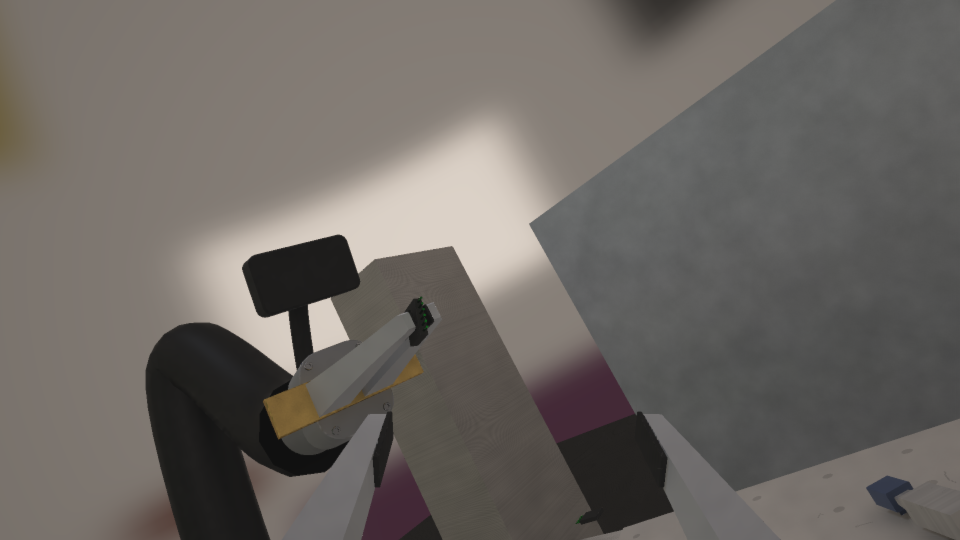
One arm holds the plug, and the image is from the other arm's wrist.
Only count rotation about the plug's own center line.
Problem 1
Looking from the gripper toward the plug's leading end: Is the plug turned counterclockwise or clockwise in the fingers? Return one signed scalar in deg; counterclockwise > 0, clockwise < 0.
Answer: 15
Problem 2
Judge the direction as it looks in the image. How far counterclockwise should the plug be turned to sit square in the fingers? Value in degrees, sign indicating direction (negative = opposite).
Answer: 15
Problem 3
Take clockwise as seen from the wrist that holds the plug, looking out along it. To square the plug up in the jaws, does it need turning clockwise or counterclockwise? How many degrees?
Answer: Clockwise, 15°
